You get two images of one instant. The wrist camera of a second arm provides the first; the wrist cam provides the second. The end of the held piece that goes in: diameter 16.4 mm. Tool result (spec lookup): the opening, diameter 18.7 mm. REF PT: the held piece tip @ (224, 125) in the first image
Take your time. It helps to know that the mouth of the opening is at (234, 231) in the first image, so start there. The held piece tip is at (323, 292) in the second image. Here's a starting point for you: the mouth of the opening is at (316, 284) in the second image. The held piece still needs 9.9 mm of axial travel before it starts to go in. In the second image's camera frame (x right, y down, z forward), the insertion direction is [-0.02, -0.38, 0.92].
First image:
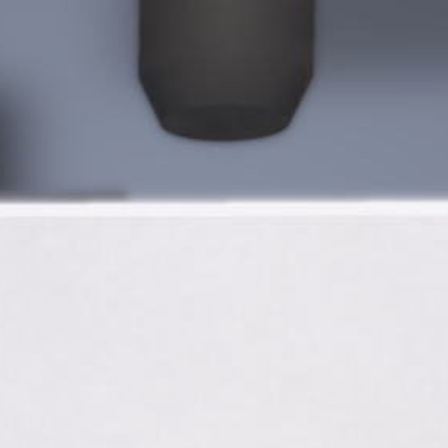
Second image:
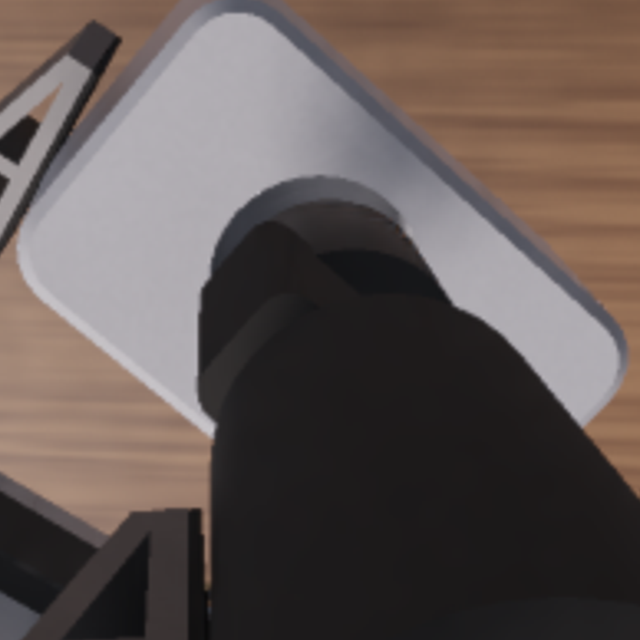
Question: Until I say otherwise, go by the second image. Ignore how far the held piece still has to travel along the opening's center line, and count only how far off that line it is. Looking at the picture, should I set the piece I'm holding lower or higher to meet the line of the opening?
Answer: lower
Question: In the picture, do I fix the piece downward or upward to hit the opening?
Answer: Fix it downward in the picture.
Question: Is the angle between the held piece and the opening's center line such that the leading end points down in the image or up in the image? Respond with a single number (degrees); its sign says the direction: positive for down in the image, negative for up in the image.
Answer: 1
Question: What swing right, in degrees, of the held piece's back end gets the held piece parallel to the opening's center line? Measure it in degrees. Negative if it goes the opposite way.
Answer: 0
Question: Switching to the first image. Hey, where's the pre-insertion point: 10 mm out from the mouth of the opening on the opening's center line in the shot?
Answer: (236, 120)
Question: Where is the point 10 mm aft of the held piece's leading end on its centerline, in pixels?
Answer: (226, 14)
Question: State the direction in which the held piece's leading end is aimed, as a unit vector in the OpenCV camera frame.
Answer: [-0.01, 1.00, 0.08]
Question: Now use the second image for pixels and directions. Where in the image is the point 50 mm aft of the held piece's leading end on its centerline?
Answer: (397, 504)
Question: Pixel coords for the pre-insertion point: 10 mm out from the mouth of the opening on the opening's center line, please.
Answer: (324, 314)
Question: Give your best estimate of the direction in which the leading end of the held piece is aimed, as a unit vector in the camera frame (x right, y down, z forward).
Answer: [-0.03, -0.37, 0.93]
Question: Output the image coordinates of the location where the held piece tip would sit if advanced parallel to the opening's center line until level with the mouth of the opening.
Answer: (315, 264)
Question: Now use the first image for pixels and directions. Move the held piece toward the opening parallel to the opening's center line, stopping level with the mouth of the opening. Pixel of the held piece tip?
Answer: (222, 232)
